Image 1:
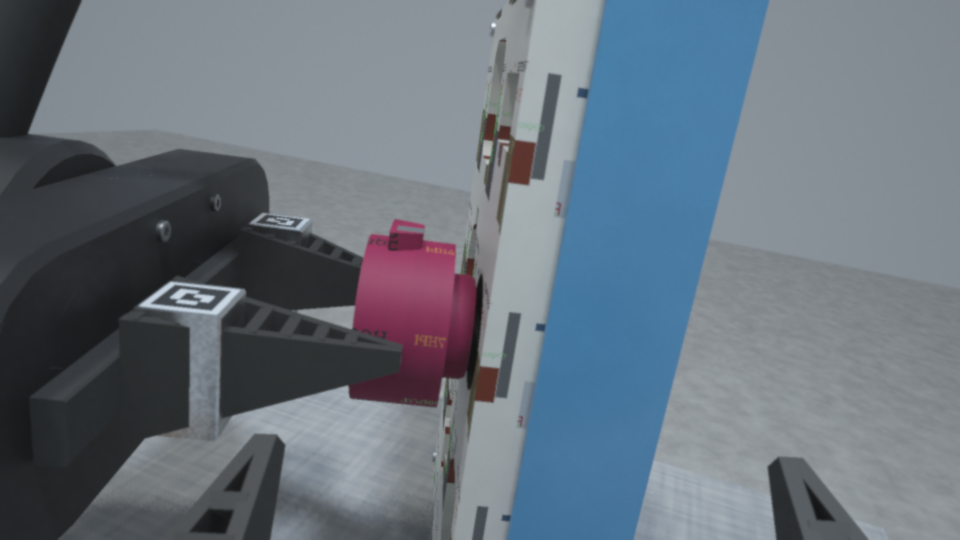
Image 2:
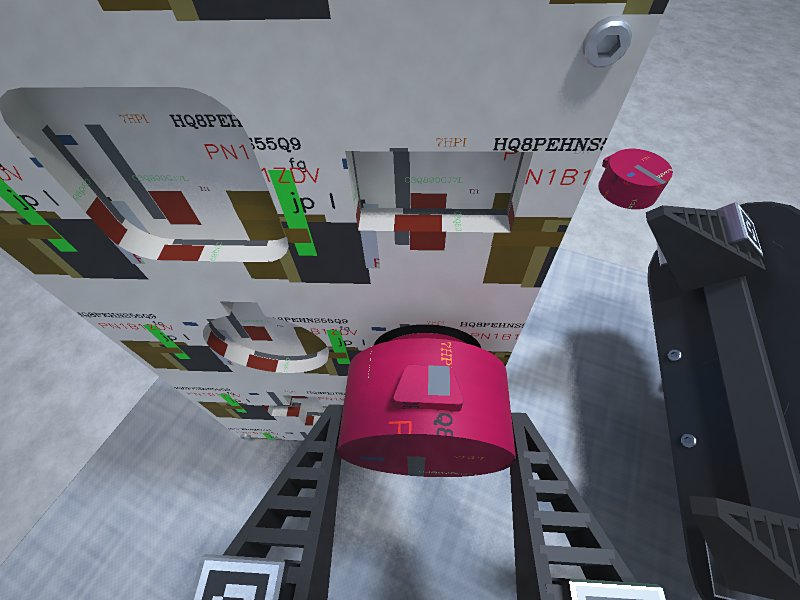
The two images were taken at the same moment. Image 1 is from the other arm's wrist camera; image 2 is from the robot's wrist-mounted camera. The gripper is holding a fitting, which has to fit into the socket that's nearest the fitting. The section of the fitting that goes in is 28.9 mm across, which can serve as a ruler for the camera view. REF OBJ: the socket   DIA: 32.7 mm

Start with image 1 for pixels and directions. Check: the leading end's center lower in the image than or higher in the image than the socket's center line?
higher
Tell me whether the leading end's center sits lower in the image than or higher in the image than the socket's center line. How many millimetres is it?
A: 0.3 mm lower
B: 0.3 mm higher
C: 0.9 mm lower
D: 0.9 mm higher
D
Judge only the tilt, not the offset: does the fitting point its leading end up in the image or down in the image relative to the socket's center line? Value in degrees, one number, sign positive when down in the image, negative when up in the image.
0
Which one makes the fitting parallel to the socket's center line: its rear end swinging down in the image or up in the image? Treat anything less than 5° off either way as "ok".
ok
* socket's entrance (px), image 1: (474, 331)
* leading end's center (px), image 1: (468, 327)
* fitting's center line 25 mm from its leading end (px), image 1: (378, 317)
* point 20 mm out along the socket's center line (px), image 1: (402, 323)
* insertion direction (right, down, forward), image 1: [0.99, 0.12, 0.09]
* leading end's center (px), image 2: (426, 355)
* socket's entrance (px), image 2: (426, 352)
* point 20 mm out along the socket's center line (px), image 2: (426, 417)
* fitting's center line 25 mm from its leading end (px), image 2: (425, 441)
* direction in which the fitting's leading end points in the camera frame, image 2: [0.06, -0.82, 0.56]
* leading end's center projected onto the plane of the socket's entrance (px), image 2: (427, 350)
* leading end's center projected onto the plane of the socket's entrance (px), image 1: (475, 328)
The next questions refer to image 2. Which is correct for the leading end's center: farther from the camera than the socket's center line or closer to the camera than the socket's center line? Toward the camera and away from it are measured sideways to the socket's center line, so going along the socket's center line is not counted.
closer
